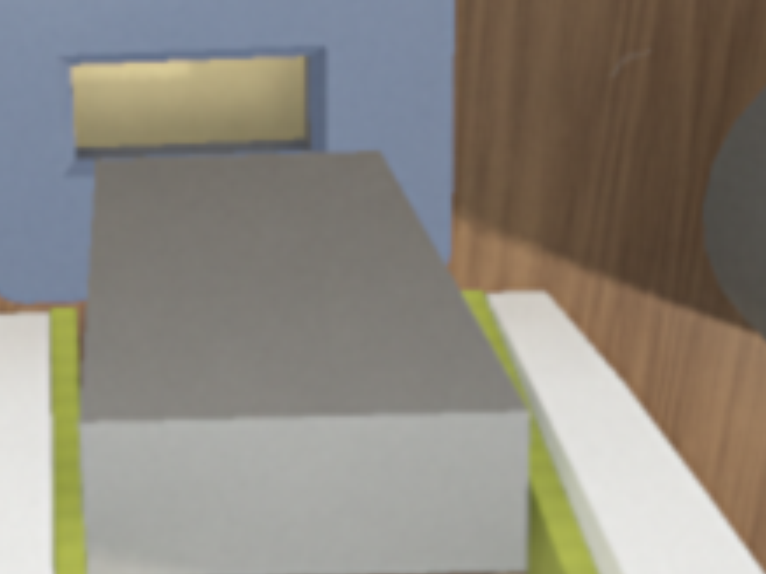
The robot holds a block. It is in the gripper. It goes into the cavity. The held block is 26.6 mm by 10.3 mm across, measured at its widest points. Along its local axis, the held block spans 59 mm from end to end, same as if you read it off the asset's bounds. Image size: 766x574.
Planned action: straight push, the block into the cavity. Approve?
Not yet. Move the block 0.0017 m left. Then guide it straight in.
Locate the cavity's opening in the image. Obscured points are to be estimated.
(192, 111)
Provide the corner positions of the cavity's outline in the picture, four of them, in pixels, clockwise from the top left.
(71, 69), (311, 59), (312, 153), (75, 163)
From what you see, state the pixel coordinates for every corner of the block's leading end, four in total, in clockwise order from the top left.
(95, 159), (380, 150), (380, 255), (99, 264)
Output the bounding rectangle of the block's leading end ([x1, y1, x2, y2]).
[95, 150, 380, 264]
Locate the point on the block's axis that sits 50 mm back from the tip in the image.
(289, 434)
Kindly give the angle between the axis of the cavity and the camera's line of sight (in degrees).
15 degrees
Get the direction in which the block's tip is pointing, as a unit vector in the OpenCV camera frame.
[0.03, -0.22, 0.98]
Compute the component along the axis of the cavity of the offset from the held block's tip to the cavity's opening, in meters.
0.0357 m
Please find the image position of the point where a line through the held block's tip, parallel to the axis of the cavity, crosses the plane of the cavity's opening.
(208, 110)
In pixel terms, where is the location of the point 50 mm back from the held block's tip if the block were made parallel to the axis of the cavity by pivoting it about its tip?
(313, 448)
